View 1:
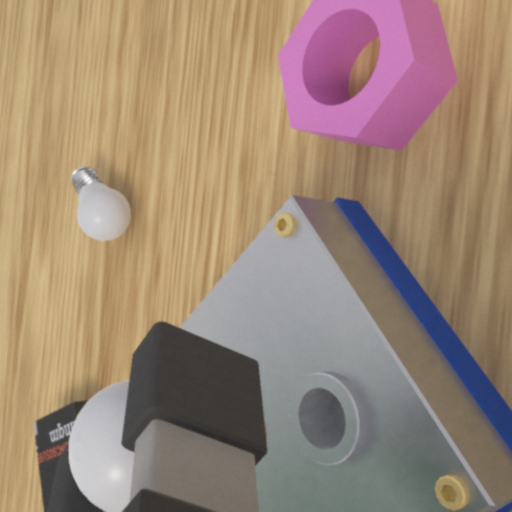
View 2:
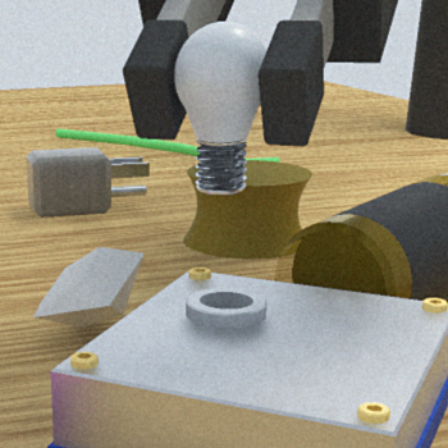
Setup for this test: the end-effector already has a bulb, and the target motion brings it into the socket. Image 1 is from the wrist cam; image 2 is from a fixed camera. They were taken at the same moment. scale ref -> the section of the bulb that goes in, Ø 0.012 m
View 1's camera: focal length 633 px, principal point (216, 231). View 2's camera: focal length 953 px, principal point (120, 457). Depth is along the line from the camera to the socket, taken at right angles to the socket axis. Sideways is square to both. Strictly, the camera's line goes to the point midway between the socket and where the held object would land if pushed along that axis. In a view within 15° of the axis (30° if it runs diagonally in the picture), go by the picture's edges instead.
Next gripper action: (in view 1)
Swing the bulb's tail end 3° down in the image, pivoting on its leading end. Shift the bulb 3.8 mm away from the camera. Then push it straight in.
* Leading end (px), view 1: (247, 434)
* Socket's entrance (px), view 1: (321, 418)
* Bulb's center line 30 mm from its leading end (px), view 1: (111, 448)
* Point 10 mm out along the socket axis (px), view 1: (291, 423)
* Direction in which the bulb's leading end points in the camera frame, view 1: [0.76, 0.13, 0.63]
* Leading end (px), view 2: (220, 188)
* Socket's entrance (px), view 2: (226, 300)
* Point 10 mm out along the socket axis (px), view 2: (228, 260)
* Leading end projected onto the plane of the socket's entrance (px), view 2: (216, 296)
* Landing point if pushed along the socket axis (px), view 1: (334, 417)
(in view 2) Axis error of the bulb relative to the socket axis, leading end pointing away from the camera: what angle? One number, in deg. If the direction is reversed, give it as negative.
3
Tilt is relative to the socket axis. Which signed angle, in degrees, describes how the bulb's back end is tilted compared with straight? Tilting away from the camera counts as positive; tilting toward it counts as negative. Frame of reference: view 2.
-3°
